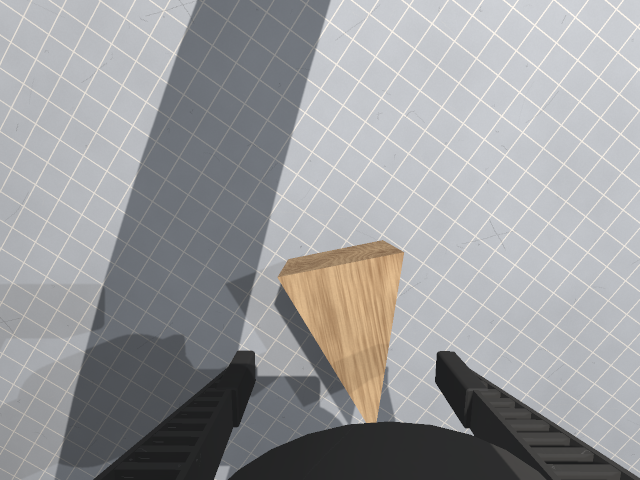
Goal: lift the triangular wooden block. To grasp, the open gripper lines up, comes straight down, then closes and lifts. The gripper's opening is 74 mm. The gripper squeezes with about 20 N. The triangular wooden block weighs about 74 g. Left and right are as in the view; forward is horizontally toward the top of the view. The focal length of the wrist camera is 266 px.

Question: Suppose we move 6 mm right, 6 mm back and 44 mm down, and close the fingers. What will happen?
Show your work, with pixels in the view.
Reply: Open fingertips: (285, 330) and (413, 330)
Their height above the table: 21 mm
Way in: clear.
The fingers overlap it by 23 mm from their tips.
Width at the pads: 36 mm
Once gripped, the pads press on it about 20° from head-on.
Weight: about 74 g
Center of mass: (347, 308), 14 mm horizontally from the middle of where it's gripped
The pads can hold that.
Answer: It's held firmly, and lifts cleanly.
